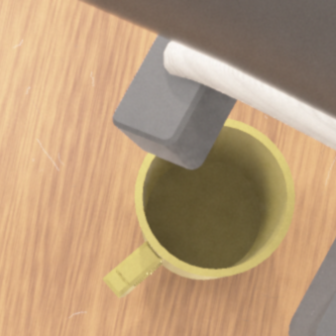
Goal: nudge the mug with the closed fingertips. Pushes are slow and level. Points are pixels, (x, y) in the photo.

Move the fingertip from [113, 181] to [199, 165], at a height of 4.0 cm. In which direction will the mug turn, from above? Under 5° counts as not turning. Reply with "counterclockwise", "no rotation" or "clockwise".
clockwise
